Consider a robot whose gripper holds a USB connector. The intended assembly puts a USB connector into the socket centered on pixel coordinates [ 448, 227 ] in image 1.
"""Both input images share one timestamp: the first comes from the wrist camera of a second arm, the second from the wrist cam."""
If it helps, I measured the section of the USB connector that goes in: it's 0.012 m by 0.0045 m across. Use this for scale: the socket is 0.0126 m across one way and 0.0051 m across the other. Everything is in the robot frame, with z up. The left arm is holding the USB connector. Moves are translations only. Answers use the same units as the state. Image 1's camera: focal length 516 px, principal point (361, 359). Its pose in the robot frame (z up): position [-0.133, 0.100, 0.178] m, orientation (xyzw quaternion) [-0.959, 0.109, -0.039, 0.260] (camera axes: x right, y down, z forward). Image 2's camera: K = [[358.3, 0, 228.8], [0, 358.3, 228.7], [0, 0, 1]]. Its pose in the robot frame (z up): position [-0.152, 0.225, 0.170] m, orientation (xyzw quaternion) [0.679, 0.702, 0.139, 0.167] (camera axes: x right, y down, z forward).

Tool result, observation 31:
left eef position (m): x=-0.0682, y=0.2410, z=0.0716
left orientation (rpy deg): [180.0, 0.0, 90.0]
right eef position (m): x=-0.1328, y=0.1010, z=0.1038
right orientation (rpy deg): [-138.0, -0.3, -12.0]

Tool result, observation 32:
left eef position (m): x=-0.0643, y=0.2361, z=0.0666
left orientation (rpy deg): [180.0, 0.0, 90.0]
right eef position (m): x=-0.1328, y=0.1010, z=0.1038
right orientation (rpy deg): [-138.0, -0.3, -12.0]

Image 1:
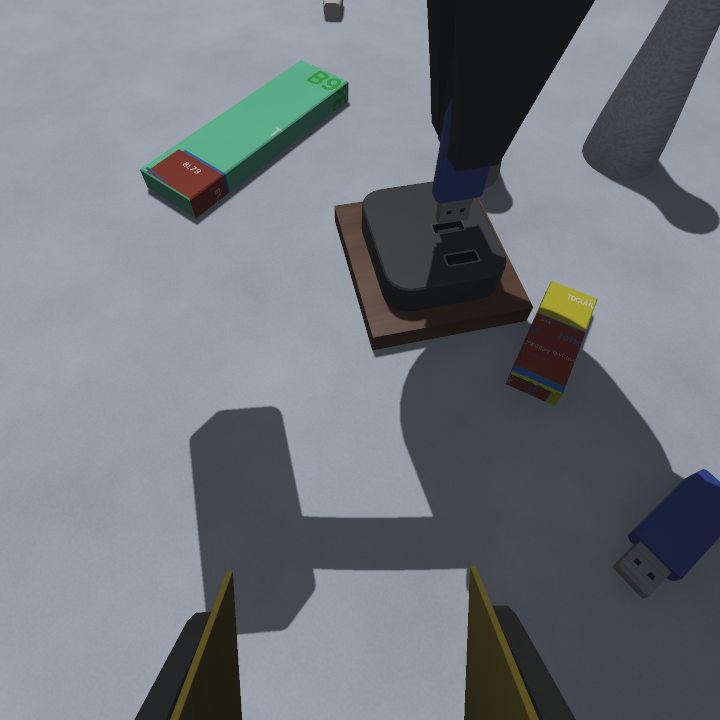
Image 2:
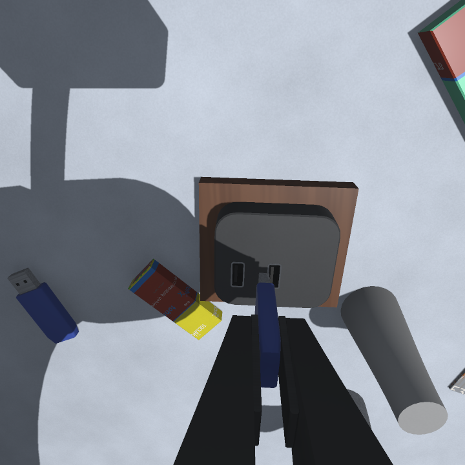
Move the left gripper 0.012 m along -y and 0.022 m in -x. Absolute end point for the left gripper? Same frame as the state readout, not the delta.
x=-0.0863, y=0.2241, z=0.0666
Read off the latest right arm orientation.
[-138.0, -0.3, -12.0]
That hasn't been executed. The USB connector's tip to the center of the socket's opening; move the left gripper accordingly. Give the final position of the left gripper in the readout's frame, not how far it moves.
x=-0.0619, y=0.2417, z=0.0560
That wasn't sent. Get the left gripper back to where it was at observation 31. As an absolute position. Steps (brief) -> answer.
Now at x=-0.0643, y=0.2361, z=0.0666
Move by x=-0.0039, y=0.0049, z=0.0050
x: -0.0643 - 0.0039 = -0.0682
y: 0.2361 + 0.0049 = 0.2410
z: 0.0666 + 0.0050 = 0.0716
So: x=-0.0682, y=0.2410, z=0.0716
